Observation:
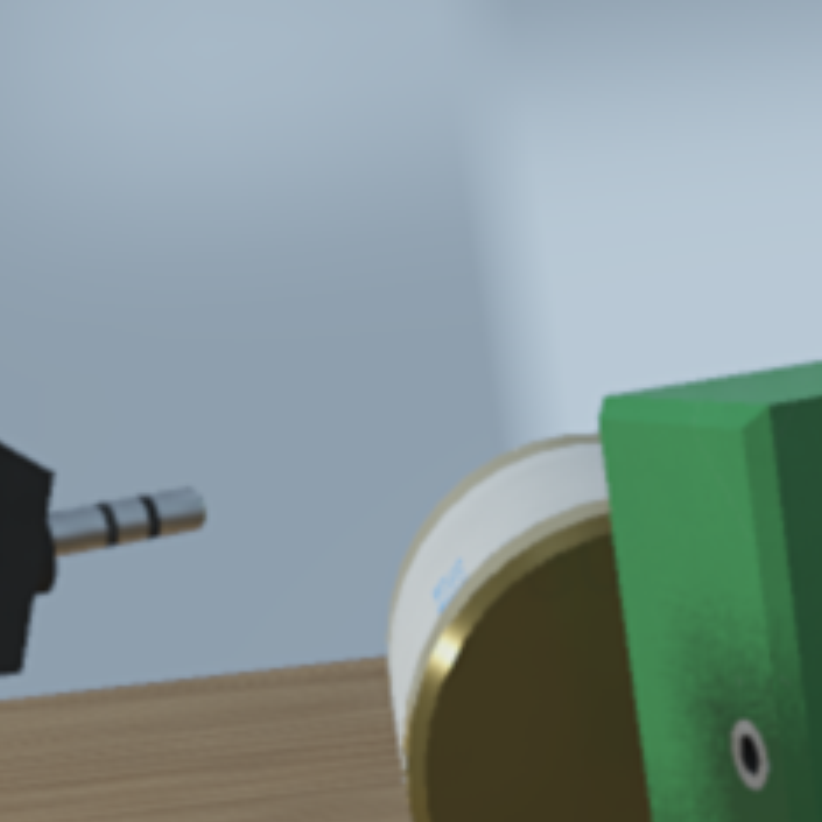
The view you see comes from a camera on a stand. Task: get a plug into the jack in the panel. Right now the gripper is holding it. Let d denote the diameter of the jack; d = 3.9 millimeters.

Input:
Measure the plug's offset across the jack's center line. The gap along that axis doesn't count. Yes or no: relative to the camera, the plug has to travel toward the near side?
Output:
No

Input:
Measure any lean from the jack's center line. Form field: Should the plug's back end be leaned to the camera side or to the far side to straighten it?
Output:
The back end should be leaned 5° to the far side.

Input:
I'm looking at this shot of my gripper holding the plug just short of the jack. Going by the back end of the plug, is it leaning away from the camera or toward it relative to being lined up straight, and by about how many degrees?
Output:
Toward the camera, 5°

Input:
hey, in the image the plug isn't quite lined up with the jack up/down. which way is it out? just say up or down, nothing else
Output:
up

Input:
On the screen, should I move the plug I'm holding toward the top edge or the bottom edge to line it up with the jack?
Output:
bottom

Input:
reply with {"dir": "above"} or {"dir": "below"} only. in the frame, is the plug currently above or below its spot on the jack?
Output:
{"dir": "above"}
